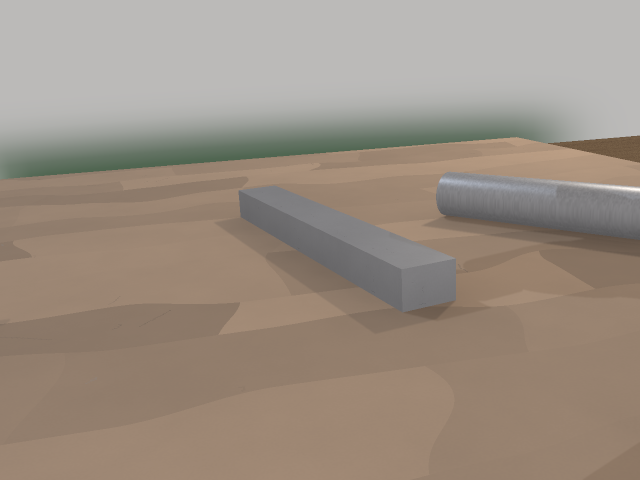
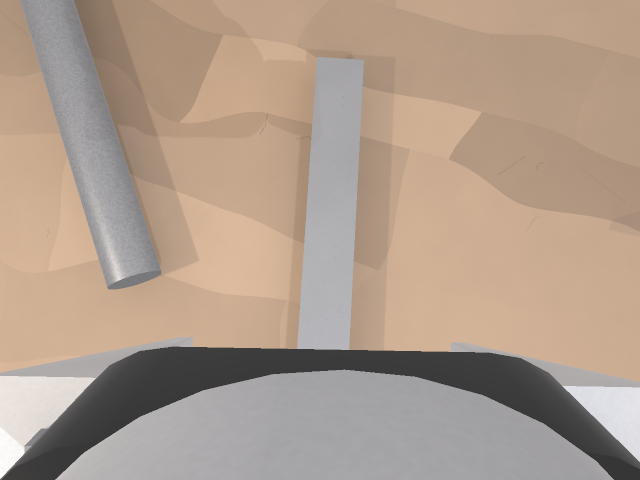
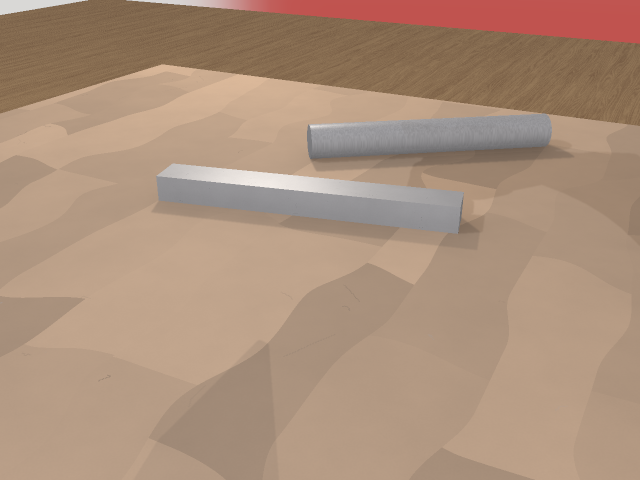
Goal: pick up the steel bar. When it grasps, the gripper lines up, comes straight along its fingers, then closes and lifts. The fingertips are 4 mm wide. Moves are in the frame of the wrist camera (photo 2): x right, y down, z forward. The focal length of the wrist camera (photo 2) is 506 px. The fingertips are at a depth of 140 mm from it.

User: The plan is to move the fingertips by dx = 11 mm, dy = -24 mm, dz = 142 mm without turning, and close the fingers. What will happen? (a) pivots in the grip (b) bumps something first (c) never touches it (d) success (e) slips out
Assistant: d

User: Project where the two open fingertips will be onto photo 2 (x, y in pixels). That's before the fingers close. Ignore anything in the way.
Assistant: (276, 248) and (404, 251)
